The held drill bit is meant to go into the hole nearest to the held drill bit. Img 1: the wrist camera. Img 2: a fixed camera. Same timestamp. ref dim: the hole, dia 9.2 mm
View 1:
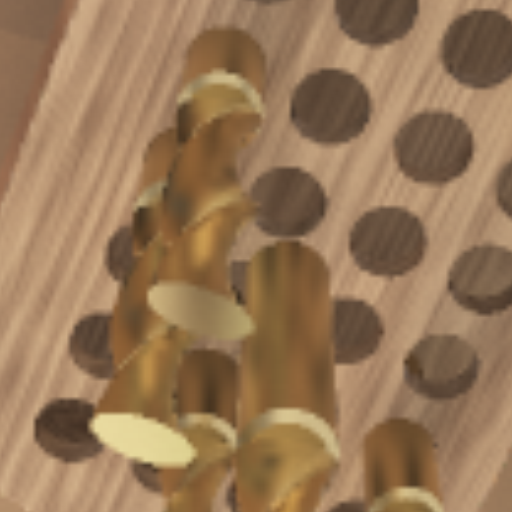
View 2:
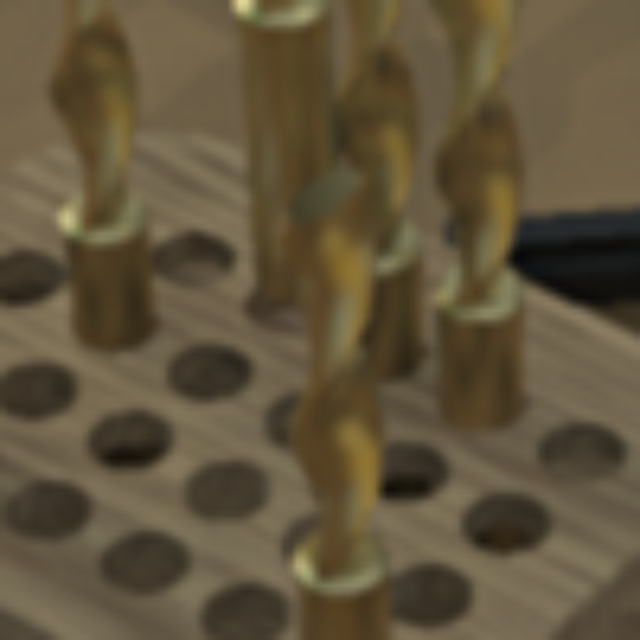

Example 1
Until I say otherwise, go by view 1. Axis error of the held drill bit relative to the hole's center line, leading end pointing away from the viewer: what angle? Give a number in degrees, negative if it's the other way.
0
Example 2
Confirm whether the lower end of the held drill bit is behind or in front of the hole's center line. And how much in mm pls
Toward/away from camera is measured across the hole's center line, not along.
0.1 mm in front
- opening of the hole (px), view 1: (286, 203)
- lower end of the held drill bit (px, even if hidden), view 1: (287, 275)
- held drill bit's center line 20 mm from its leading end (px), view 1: (287, 370)
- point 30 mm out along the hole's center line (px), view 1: (286, 326)
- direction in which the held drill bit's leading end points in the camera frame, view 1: [0.00, -0.41, 0.91]
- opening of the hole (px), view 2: (306, 421)
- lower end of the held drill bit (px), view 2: (298, 278)
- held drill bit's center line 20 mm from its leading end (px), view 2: (290, 118)
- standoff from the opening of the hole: 19.0 mm
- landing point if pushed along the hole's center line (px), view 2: (307, 421)
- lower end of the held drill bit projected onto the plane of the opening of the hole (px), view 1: (287, 202)
